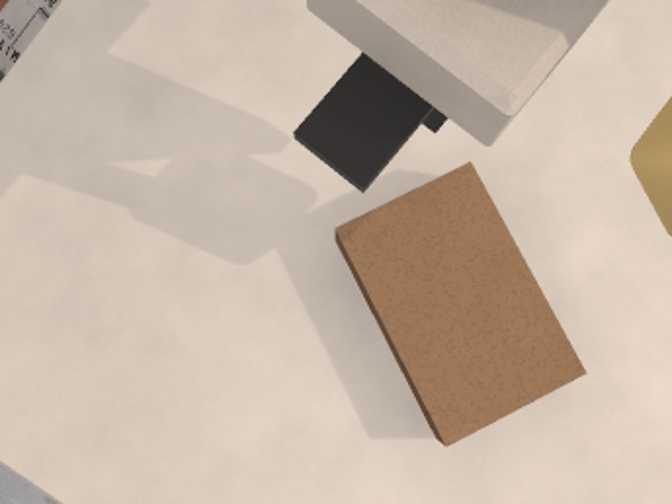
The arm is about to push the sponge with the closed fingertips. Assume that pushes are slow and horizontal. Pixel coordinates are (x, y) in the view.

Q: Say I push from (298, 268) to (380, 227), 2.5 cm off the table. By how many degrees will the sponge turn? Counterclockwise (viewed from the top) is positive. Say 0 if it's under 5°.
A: -18
